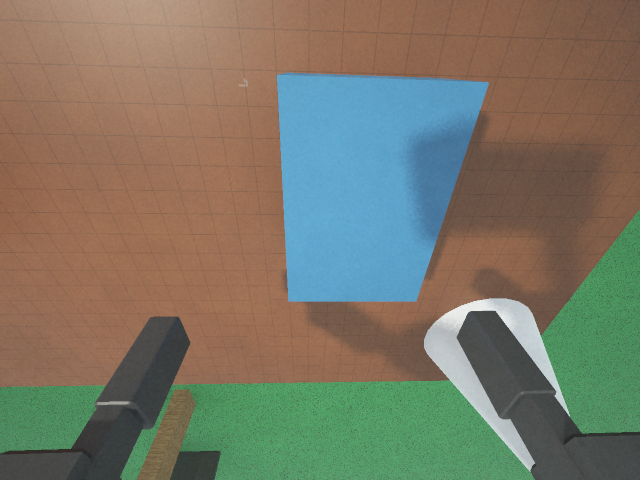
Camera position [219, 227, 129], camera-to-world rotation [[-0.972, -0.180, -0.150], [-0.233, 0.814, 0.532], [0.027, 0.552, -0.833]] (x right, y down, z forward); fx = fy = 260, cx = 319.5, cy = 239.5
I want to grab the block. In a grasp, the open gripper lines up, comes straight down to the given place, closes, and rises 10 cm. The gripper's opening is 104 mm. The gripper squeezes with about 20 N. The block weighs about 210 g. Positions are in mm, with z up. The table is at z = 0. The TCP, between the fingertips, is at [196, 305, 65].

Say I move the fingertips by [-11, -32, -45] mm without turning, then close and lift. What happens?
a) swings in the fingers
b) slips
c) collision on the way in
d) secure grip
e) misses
d
